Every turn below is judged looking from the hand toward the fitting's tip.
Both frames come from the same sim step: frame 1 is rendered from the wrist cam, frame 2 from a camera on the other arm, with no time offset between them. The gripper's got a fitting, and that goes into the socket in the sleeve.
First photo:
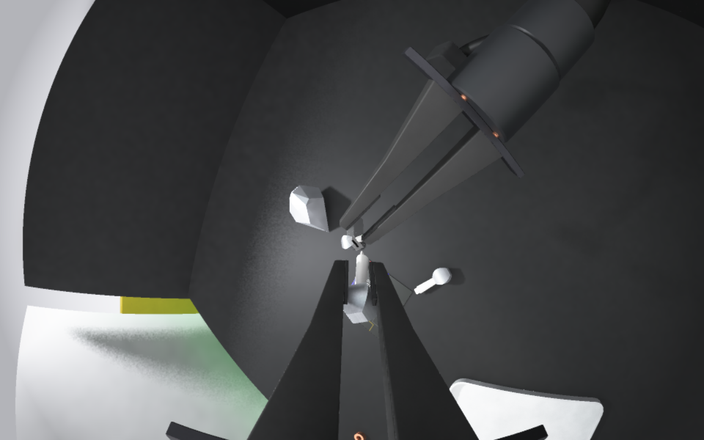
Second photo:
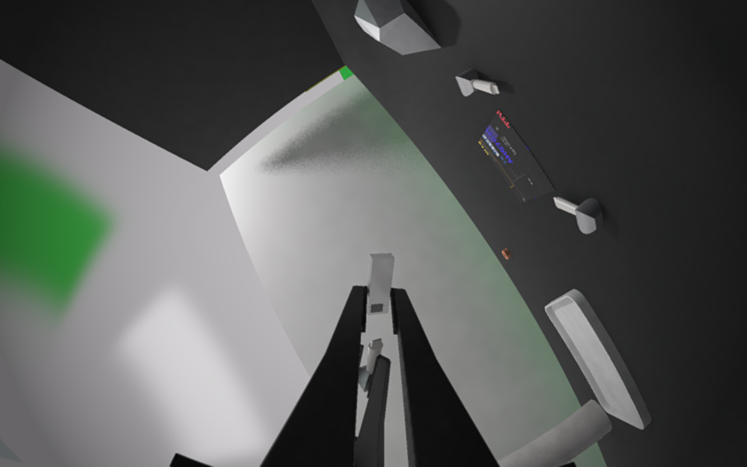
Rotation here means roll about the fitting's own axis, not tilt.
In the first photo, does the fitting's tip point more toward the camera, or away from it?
Away
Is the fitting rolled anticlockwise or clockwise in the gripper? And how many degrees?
Anticlockwise, 26 degrees
